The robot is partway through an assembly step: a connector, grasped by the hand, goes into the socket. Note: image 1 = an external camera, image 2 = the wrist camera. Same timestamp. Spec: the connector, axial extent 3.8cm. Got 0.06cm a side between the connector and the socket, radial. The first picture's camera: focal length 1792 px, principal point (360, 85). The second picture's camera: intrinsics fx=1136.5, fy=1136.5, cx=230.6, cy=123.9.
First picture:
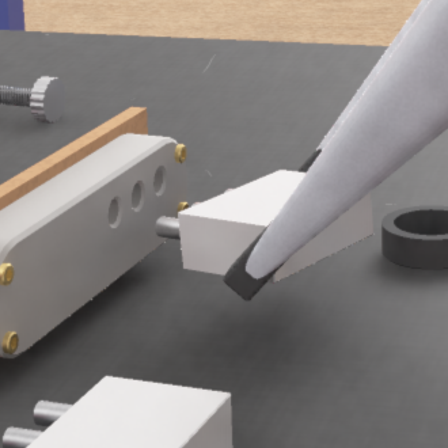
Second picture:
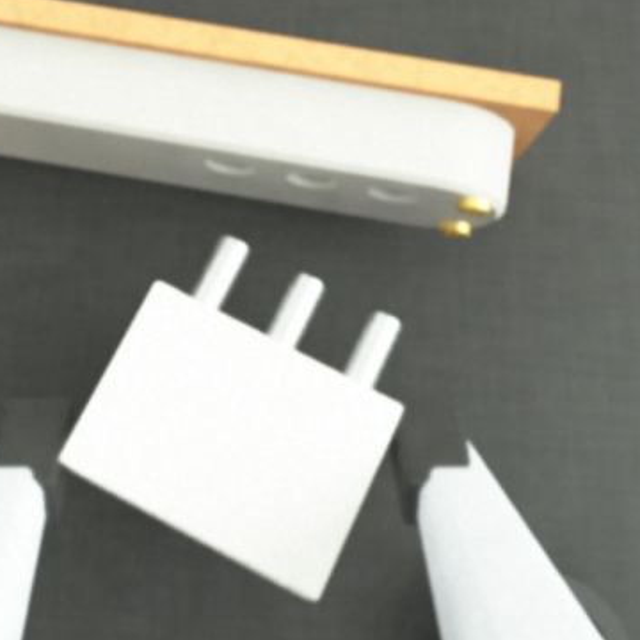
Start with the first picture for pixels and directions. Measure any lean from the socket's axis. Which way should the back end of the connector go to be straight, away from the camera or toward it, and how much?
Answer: Away from the camera, 17 degrees.

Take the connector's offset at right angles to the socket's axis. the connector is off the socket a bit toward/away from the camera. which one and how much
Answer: away, 3.2 mm

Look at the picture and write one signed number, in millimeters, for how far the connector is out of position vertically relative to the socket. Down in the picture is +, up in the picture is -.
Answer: +2.4 mm

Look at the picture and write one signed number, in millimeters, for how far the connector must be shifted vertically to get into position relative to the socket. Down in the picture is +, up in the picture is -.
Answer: -2.4 mm
